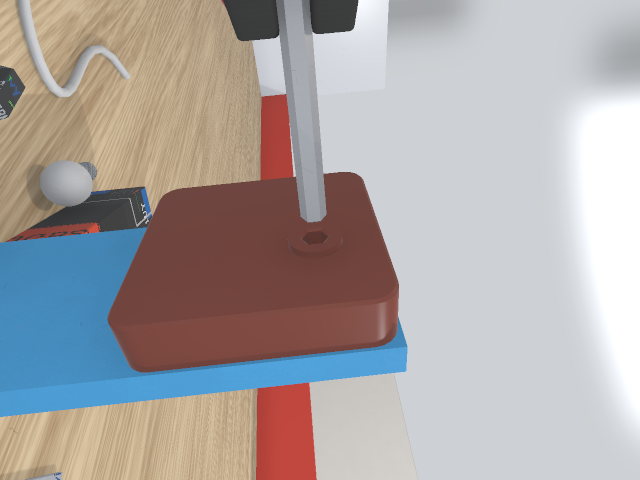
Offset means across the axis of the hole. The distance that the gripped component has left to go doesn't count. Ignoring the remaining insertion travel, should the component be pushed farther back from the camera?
Yes.
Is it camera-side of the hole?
Yes.
